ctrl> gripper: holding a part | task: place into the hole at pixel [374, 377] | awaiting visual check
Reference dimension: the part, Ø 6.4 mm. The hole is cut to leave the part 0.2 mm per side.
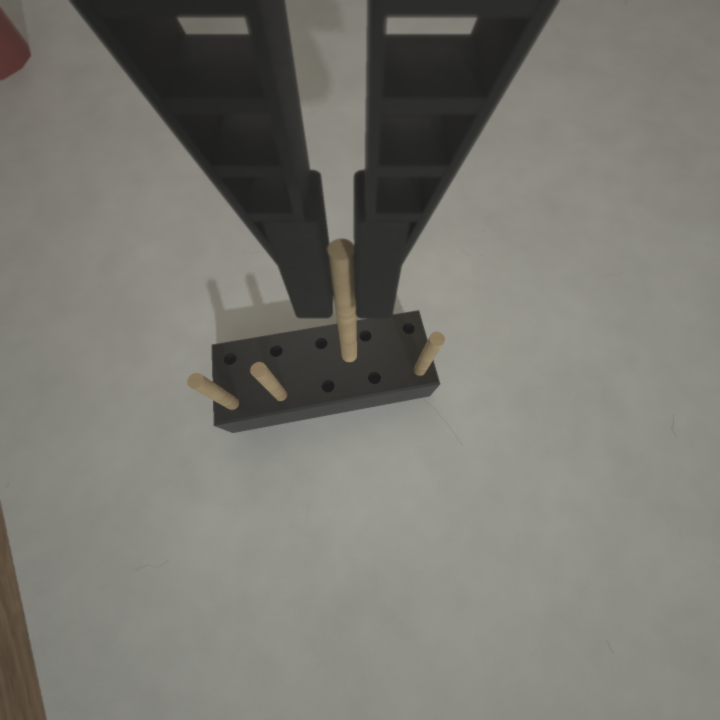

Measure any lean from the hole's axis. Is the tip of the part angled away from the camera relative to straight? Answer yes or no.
no
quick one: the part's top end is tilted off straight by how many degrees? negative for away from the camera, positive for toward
-2°
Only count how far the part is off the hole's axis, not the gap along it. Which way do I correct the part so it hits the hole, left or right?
right
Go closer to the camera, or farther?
Farther.
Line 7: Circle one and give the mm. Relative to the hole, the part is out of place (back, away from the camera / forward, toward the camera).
Forward, toward the camera, 1.7 mm
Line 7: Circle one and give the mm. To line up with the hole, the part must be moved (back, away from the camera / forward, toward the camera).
Back, away from the camera, 1.7 mm
